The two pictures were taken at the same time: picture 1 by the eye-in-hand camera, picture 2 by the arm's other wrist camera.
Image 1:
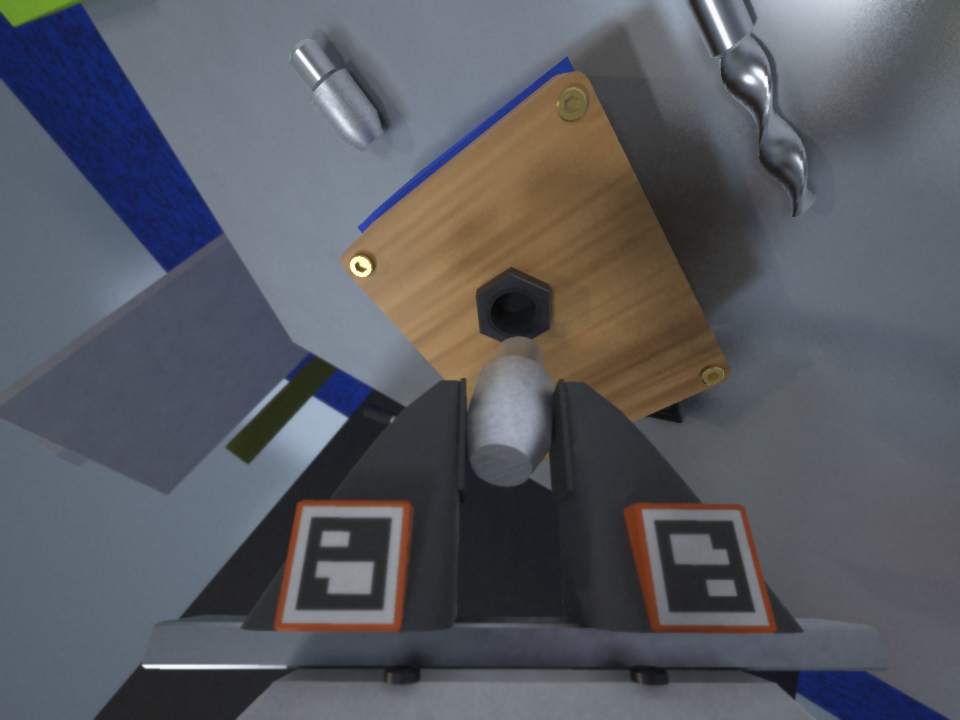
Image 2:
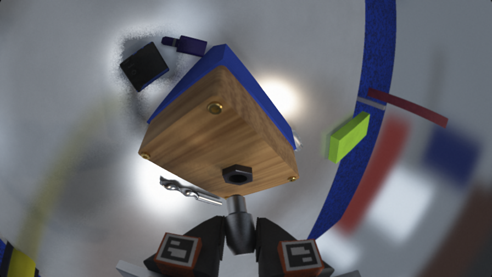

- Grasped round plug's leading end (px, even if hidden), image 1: [520, 353]
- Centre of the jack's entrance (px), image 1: [513, 313]
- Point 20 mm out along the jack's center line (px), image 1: [514, 351]
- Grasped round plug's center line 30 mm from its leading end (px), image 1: [506, 437]
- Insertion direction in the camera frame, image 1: [0.05, -0.55, 0.84]
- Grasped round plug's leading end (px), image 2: [235, 197]
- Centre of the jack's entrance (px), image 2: [238, 178]
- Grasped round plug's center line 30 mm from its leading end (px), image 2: [241, 242]
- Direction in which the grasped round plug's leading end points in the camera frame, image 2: [-0.15, -0.73, 0.66]
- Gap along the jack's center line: 15 mm
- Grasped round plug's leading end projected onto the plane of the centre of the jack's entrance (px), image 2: [235, 176]
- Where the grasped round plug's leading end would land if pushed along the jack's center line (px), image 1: [519, 325]

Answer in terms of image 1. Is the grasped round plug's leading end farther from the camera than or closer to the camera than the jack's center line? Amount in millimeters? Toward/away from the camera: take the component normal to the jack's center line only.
Farther, 4 mm

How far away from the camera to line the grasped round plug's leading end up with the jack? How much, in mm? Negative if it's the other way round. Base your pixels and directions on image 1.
-4

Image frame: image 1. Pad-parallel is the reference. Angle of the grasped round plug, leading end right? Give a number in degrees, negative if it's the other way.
10.2

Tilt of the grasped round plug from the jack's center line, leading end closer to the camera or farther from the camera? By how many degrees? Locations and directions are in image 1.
Closer, 1.7 degrees

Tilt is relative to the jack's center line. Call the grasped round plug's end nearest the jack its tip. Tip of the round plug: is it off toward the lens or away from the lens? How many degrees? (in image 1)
Toward the lens, 1.7°
